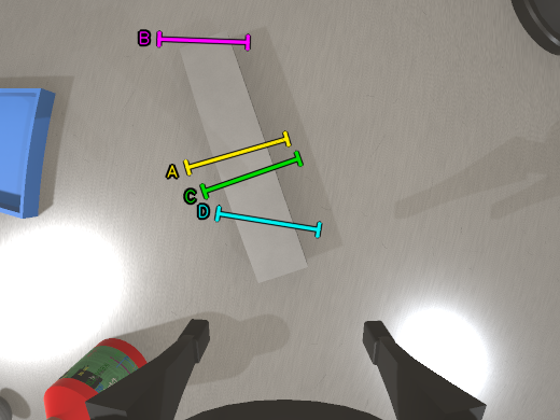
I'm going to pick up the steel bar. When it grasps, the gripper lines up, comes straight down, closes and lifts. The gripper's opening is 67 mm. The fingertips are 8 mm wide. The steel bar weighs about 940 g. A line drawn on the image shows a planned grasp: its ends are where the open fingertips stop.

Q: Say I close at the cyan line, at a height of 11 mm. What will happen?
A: It swings in the fingers, since they grip too far from its center of mass.
